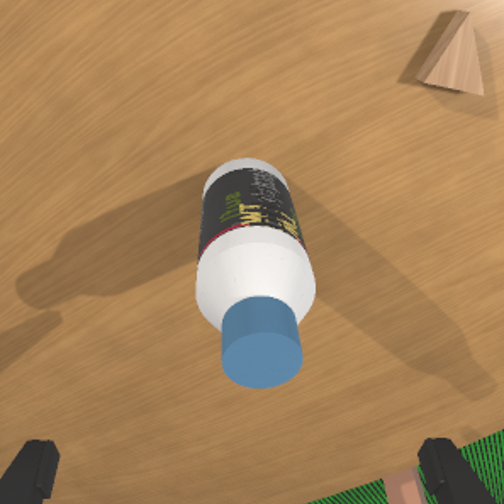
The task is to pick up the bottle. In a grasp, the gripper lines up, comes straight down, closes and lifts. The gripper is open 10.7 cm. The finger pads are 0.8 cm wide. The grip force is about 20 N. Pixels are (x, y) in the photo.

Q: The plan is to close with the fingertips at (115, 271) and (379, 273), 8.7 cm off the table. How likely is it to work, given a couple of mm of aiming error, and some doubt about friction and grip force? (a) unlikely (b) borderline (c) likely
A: b
